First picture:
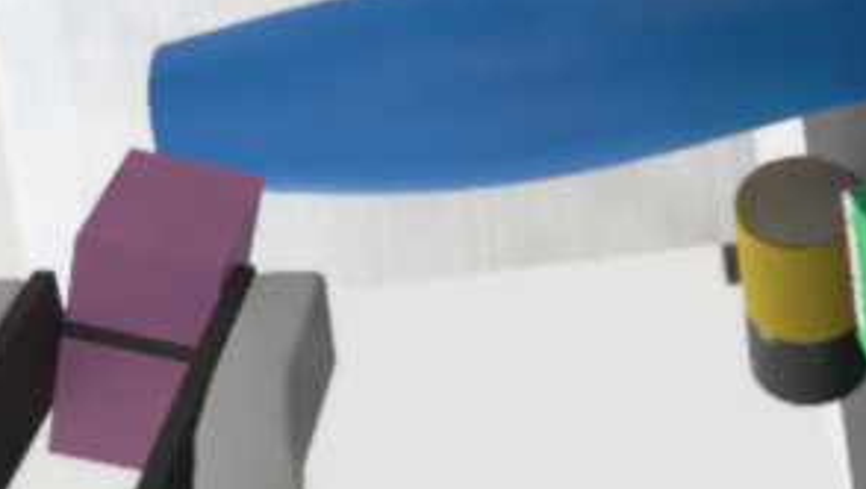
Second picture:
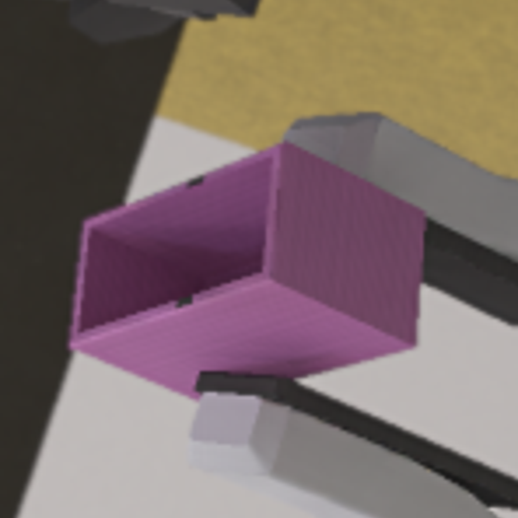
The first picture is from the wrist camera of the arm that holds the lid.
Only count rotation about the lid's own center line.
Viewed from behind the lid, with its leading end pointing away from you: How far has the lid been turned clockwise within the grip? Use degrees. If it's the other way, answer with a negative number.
+17

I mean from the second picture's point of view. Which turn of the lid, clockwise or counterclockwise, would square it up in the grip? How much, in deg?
Clockwise, 17°
